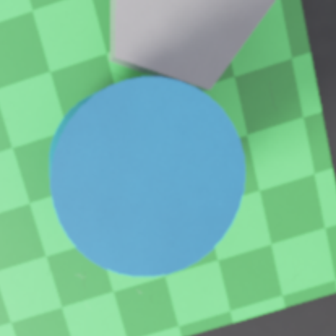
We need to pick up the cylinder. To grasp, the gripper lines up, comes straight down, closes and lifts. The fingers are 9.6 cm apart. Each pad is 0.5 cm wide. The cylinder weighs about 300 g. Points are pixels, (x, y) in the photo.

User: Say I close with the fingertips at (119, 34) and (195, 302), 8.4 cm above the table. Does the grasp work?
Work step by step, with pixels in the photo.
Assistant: Way in: clear.
The fingers overlap it by 2.7 cm from their tips.
Width at the pads: 6.0 cm
Once gripped, the pads press on it about 10° from head-on.
Weight: about 300 g
Center of mass: (130, 169), 0.7 cm horizontally from the middle of where it's gripped
The pads can hold that.
Answer: Yes
